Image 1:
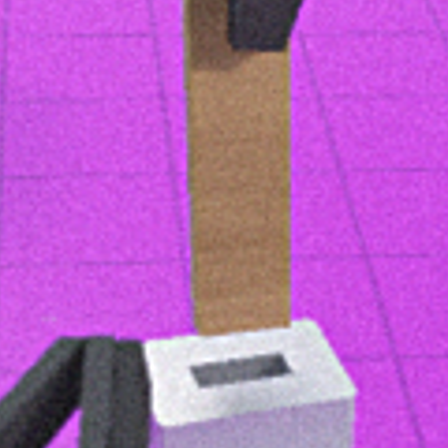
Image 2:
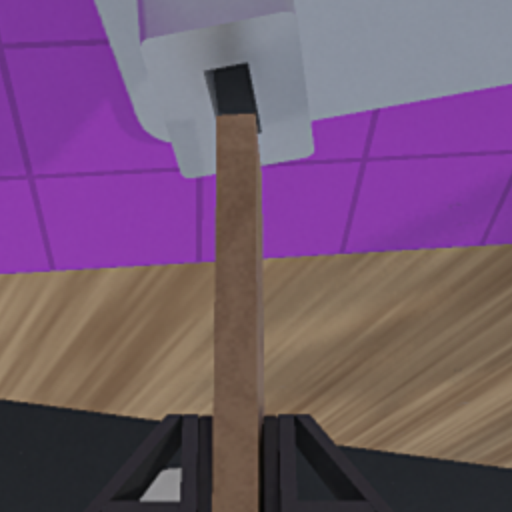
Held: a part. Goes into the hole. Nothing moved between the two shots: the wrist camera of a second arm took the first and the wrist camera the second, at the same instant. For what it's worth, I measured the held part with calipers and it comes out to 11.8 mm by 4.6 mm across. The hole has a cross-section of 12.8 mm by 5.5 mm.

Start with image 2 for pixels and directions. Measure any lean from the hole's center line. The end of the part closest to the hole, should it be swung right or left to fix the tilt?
It should be swung left.
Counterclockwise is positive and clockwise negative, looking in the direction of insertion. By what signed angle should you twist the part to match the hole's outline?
+3.6°
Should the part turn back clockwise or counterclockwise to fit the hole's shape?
counterclockwise
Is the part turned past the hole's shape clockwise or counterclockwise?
clockwise
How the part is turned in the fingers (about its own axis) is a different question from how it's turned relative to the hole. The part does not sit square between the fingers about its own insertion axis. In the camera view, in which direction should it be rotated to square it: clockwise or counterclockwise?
Clockwise
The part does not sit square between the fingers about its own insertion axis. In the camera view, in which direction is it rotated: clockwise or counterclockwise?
Counterclockwise
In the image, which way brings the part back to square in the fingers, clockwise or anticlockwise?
clockwise
